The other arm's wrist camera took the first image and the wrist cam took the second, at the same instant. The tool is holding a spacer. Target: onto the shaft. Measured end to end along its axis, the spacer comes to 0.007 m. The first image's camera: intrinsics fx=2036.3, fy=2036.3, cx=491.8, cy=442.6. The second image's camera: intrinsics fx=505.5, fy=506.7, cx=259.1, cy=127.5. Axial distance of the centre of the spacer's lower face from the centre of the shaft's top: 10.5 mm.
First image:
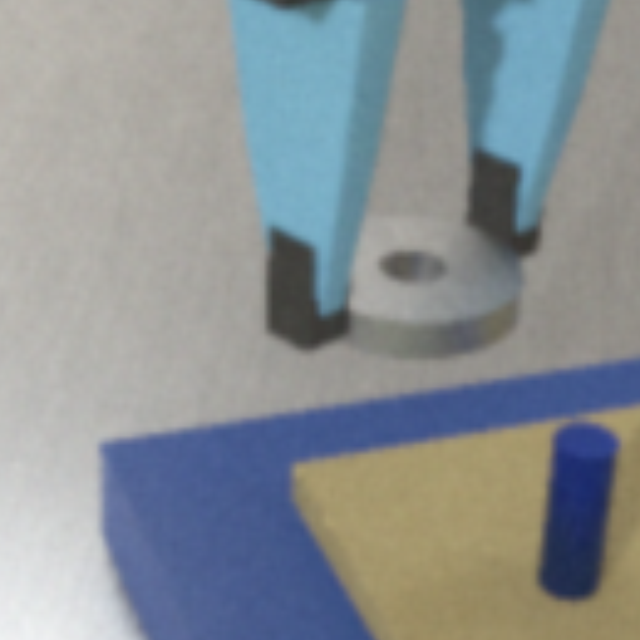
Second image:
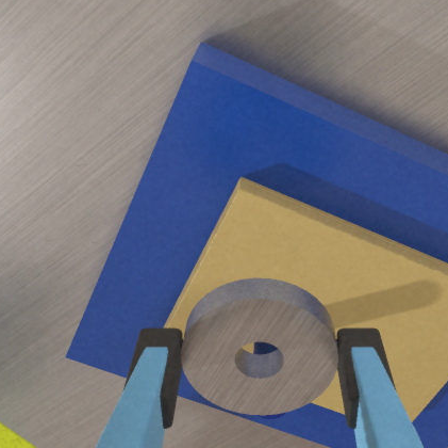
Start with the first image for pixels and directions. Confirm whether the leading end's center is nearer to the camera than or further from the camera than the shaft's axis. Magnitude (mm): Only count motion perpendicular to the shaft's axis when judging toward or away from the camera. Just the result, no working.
Further, 22 mm
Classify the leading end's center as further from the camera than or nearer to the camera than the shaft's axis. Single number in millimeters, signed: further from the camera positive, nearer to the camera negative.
+22
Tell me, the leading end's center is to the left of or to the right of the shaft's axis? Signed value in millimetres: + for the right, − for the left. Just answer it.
-32
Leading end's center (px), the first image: (410, 304)
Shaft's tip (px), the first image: (586, 439)
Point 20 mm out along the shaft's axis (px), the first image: (599, 337)
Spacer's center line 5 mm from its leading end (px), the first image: (412, 278)
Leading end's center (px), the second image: (259, 337)
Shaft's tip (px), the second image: (269, 406)
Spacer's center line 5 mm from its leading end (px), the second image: (259, 352)
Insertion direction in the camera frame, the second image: [0.02, -0.40, 0.92]
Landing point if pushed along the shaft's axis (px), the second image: (260, 307)
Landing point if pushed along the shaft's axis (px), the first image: (407, 355)
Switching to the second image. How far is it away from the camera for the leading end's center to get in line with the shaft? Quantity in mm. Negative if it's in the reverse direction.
+39
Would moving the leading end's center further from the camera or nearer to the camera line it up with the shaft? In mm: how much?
Further, 39 mm
